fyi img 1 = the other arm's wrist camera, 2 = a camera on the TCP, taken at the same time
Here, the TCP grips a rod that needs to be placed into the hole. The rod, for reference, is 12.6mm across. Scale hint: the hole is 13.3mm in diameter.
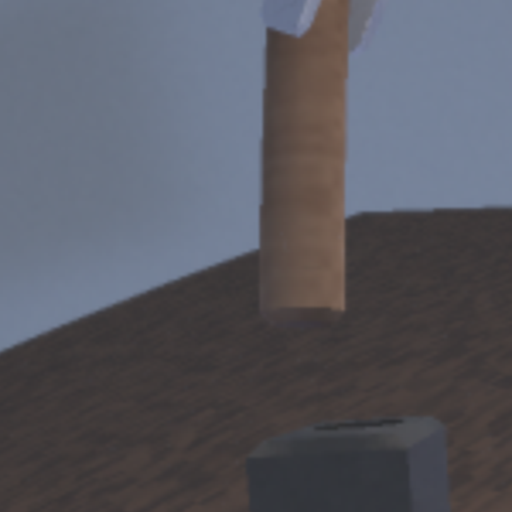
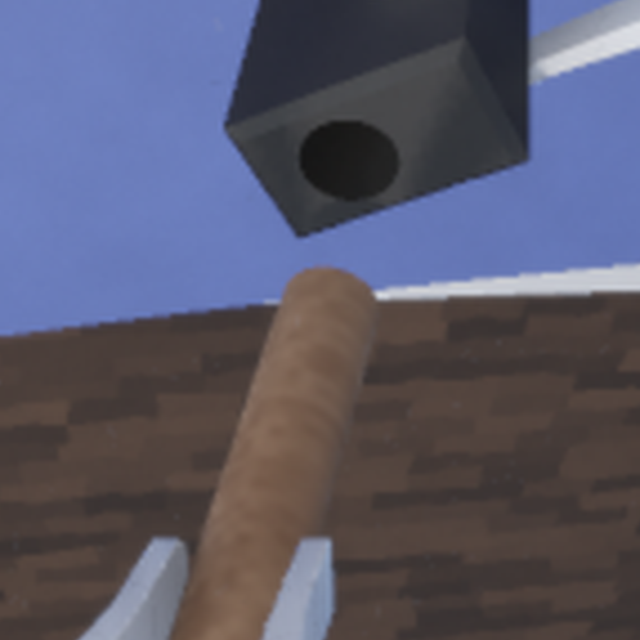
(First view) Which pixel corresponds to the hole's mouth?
(359, 424)

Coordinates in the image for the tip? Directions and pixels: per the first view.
(301, 324)

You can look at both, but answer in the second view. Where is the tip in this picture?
(334, 294)

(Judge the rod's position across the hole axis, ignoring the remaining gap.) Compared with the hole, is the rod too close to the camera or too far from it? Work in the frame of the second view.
Too far

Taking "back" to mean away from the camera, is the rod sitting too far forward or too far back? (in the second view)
too far back

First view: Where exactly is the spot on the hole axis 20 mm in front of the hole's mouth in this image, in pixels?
(350, 284)

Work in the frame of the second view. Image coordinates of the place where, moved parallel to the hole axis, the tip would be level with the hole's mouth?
(345, 220)

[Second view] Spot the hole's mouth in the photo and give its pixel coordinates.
(349, 161)

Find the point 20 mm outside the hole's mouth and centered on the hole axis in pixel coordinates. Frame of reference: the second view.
(333, 259)

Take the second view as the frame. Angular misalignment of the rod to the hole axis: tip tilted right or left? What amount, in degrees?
right, 6°

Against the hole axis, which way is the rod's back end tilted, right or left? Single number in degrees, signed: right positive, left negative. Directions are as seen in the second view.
-6

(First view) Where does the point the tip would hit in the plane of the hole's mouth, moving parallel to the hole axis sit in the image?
(308, 425)

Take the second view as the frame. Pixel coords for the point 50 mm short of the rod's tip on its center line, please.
(239, 611)

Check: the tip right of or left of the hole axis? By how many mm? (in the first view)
left, 7 mm
